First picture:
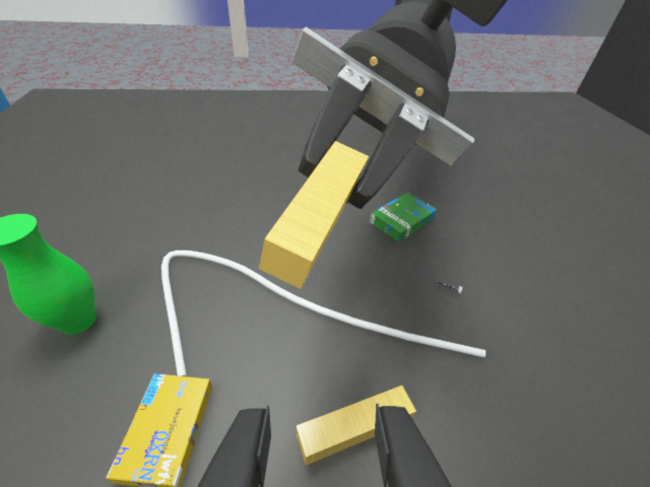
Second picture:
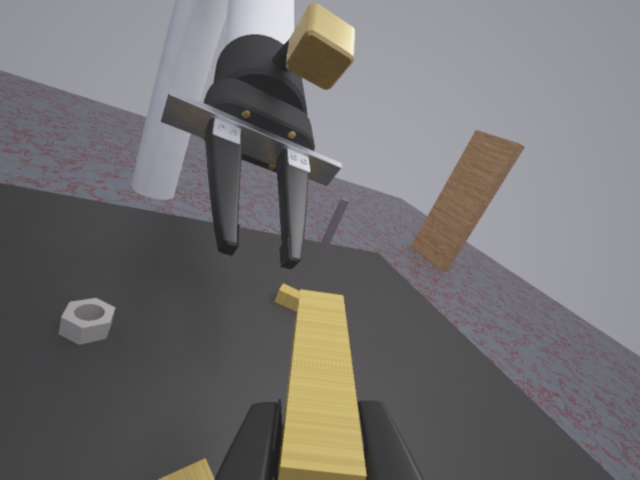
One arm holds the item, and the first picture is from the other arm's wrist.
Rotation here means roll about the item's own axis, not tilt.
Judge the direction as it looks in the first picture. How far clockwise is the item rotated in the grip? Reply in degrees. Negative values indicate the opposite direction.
-9
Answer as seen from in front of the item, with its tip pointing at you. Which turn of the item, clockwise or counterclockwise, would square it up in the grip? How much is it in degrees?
clockwise, 9°
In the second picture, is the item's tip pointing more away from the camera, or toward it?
away
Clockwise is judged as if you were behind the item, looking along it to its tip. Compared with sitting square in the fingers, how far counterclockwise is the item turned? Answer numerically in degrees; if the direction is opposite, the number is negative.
-9
